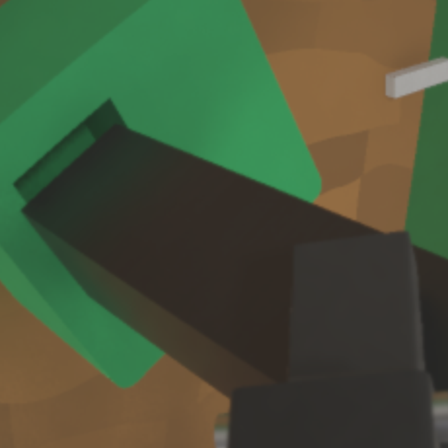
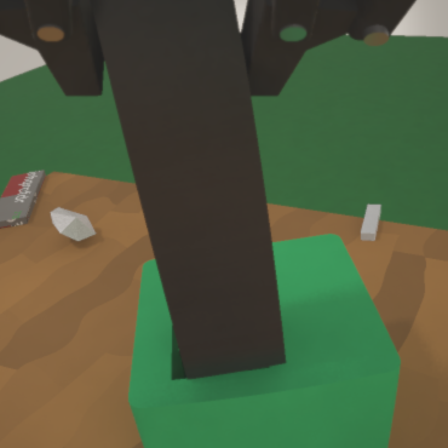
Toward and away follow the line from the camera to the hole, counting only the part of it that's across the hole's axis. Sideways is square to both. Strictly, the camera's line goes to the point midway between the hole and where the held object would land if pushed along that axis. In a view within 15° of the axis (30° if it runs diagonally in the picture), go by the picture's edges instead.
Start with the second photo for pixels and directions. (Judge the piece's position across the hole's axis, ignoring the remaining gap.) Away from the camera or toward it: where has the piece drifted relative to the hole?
Toward it
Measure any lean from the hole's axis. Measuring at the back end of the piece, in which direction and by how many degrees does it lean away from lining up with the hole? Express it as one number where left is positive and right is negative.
+2°
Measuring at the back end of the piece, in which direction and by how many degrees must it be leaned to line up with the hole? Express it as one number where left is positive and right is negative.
-2°
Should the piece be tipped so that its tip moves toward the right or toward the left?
Its tip should move toward the left.
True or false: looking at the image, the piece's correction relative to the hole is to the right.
False
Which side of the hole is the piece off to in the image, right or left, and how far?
Right, 4.3 mm
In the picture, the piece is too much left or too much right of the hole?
Too much right
